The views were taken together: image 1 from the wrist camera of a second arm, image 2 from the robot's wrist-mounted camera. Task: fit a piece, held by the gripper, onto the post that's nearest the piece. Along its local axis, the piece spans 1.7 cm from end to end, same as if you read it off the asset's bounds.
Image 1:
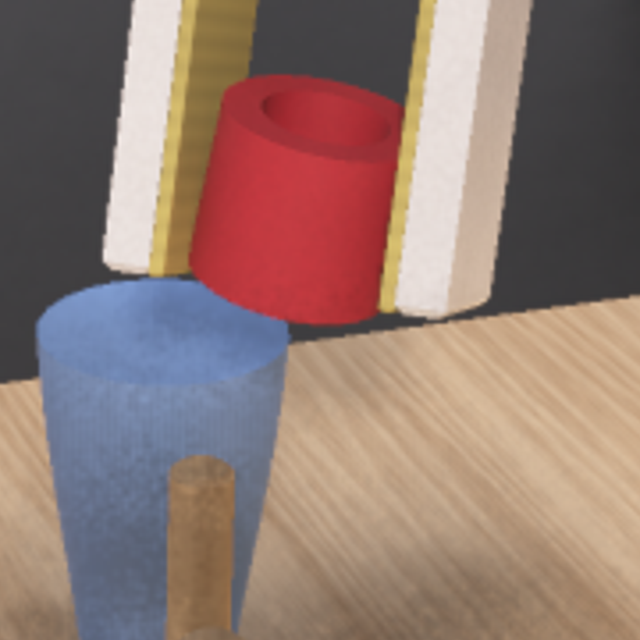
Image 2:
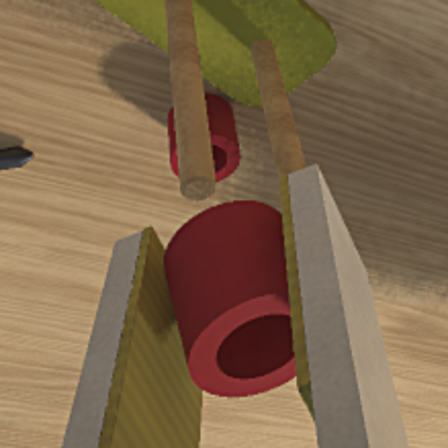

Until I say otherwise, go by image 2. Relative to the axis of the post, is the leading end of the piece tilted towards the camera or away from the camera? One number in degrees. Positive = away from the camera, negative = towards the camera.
5
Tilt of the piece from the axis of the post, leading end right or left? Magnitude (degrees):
left, 9 deg
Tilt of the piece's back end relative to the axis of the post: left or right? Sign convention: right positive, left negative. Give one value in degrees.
9
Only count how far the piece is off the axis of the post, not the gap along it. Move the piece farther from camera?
Yes
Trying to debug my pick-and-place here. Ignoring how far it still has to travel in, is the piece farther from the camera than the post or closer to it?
Closer
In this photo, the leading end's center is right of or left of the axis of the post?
right
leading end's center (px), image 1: (287, 277)
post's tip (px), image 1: (202, 467)
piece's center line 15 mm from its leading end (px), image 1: (321, 137)
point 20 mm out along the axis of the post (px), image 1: (206, 283)
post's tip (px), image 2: (198, 191)
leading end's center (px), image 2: (227, 248)
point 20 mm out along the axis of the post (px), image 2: (209, 292)
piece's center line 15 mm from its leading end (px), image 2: (256, 333)
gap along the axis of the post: 18.8 mm
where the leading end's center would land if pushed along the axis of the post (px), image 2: (214, 156)
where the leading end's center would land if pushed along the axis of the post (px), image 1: (281, 448)
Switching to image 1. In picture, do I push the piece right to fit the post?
No
